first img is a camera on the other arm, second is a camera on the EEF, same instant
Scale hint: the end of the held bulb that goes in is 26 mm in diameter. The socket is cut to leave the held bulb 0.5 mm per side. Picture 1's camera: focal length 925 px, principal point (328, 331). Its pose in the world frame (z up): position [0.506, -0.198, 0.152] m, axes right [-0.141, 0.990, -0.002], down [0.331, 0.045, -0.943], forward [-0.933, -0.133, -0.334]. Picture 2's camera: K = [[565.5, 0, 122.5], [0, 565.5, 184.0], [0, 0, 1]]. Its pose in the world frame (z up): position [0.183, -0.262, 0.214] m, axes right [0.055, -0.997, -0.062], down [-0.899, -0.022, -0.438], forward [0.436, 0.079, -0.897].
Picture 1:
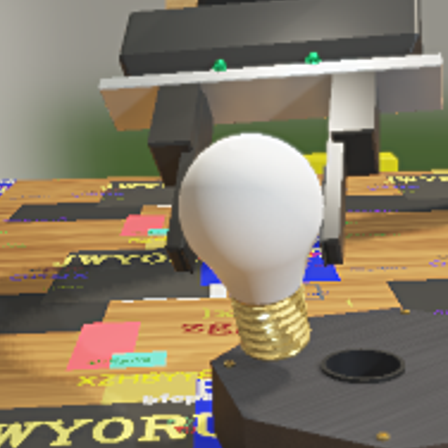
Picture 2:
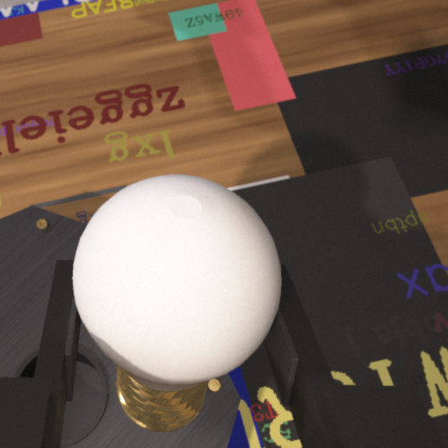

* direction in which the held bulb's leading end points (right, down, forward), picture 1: [0.11, 0.77, 0.63]
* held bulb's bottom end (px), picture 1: (275, 339)
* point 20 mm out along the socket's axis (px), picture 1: (363, 310)
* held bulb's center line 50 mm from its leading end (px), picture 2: (173, 289)
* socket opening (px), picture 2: (58, 393)
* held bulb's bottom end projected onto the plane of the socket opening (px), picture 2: (159, 393)
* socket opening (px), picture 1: (363, 363)
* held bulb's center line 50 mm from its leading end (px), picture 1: (253, 221)

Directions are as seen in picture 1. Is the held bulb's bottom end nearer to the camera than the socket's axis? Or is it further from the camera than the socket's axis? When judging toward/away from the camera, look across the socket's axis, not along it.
further

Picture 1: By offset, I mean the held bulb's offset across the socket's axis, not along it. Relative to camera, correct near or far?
Near
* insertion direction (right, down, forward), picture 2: [0.06, 0.44, 0.90]

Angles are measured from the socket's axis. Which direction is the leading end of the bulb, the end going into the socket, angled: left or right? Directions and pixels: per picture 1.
right
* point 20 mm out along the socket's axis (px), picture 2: (46, 385)
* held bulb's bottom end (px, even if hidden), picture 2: (159, 390)

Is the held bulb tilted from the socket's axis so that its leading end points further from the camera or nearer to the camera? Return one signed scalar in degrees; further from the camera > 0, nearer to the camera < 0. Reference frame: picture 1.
19

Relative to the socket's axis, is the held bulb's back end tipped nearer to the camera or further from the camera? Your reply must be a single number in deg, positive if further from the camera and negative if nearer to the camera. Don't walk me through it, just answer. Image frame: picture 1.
-19
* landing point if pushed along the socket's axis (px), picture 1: (276, 360)
